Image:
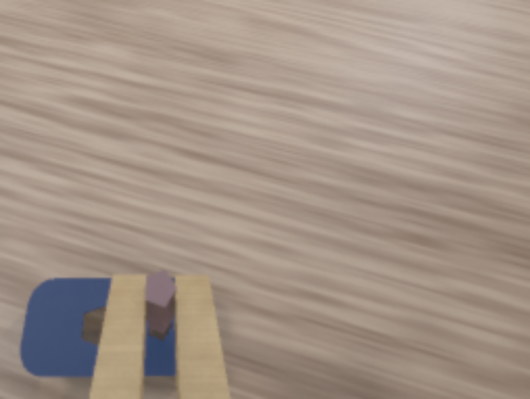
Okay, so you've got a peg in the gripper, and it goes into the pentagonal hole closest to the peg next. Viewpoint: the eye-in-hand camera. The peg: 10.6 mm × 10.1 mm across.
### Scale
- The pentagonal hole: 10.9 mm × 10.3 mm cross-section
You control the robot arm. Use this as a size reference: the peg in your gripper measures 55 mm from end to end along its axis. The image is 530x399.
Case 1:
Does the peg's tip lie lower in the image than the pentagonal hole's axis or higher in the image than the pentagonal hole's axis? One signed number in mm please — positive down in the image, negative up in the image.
-0.1
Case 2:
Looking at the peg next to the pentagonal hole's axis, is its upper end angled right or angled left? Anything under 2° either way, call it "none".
none
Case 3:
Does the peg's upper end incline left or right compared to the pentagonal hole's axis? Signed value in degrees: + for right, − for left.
0
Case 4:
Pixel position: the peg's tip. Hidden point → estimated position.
(159, 318)
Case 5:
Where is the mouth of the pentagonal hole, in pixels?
(159, 325)
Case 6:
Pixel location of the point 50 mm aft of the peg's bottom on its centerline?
(159, 291)
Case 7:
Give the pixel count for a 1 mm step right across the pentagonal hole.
2.3
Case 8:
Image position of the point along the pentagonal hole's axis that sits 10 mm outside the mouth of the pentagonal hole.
(159, 322)
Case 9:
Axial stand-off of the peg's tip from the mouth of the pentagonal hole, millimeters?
Hard to tell when looking along the axis: about 3 to 28 mm. A side view would help.
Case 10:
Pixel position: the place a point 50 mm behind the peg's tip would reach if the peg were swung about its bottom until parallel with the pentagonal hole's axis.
(159, 294)
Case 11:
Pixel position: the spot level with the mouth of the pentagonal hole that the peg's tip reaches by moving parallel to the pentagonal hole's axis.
(159, 325)
